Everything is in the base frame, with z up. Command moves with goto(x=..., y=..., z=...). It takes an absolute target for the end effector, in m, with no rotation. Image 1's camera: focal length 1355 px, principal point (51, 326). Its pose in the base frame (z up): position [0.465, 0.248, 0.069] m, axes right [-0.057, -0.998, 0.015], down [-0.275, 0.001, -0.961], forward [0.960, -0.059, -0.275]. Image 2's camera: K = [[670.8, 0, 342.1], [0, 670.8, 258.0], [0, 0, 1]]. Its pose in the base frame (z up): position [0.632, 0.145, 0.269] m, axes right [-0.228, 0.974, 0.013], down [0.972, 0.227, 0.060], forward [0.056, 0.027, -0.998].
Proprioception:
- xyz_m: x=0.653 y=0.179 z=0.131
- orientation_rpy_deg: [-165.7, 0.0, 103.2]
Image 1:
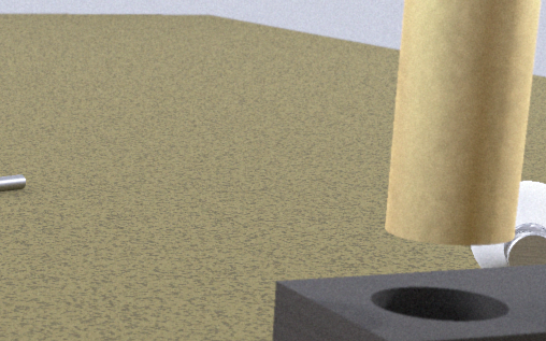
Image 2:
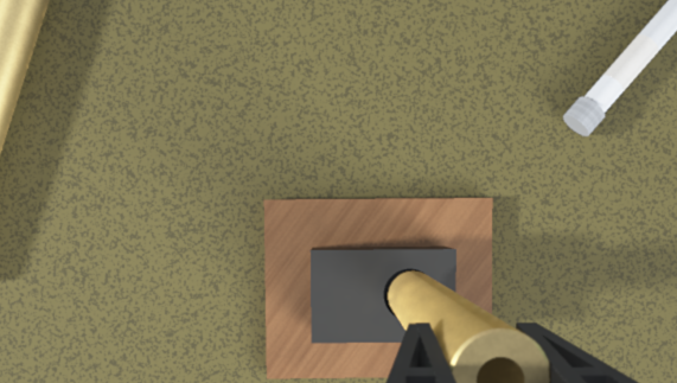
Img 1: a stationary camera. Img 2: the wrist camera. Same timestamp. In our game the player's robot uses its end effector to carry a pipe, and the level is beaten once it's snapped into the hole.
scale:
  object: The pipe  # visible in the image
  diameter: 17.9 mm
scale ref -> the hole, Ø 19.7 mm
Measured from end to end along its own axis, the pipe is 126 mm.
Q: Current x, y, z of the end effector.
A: x=0.653 y=0.179 z=0.131
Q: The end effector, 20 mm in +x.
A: goto(x=0.673, y=0.179, z=0.131)
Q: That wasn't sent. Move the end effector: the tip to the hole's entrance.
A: goto(x=0.654, y=0.179, z=0.120)
